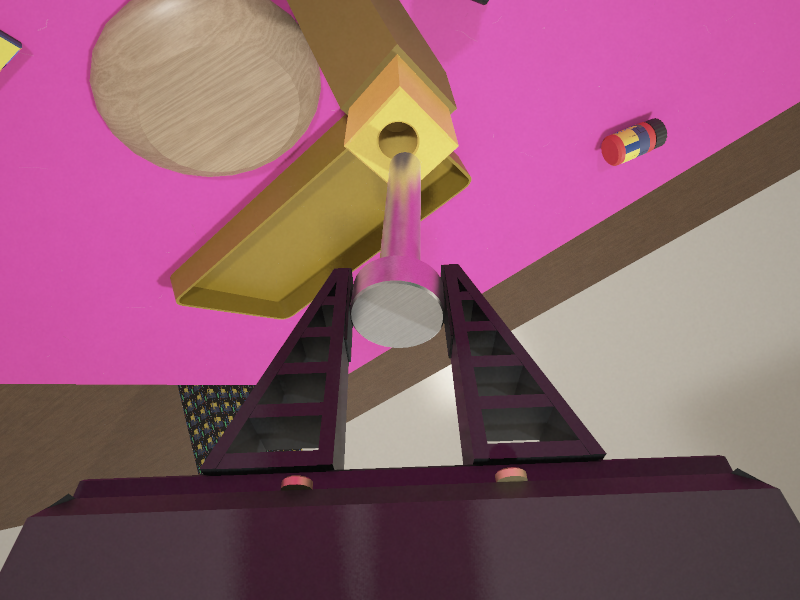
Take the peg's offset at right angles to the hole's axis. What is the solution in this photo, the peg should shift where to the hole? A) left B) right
A
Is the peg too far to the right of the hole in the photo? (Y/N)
Y
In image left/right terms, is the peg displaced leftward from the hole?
No
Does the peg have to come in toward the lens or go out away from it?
in
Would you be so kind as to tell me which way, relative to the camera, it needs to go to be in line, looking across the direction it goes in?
Toward the camera
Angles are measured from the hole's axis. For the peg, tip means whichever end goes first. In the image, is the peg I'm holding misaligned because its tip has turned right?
Yes
